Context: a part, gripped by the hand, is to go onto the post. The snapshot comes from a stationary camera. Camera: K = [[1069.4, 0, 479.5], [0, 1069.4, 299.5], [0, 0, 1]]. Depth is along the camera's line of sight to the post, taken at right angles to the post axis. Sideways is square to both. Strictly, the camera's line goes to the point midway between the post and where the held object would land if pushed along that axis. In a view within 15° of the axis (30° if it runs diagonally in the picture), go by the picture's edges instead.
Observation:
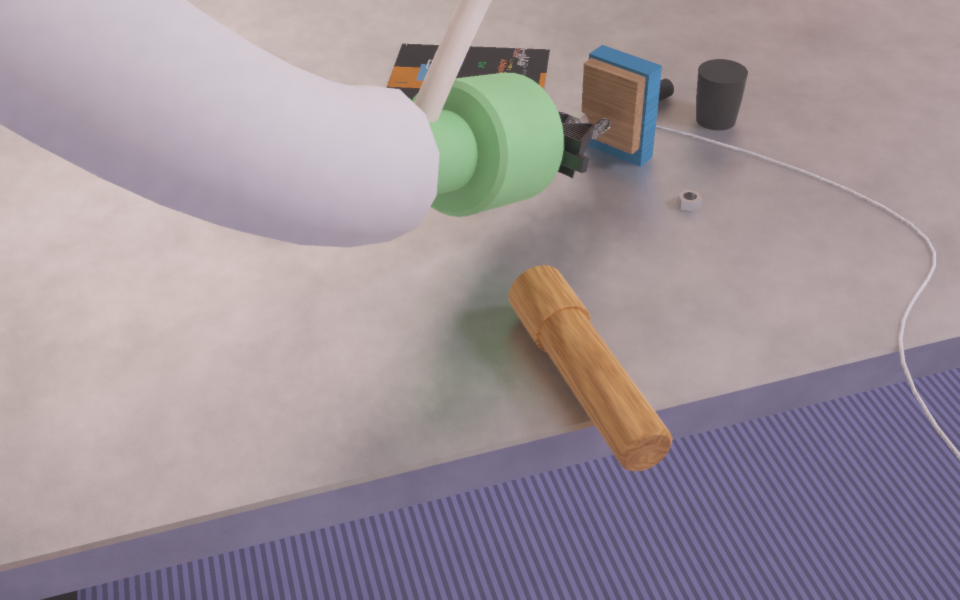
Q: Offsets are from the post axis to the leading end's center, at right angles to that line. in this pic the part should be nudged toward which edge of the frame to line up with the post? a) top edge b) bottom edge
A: b

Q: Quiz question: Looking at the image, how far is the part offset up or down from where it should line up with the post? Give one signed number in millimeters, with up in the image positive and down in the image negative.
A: +11 mm

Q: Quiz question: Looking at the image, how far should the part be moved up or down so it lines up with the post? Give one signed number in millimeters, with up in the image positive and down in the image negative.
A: -11 mm
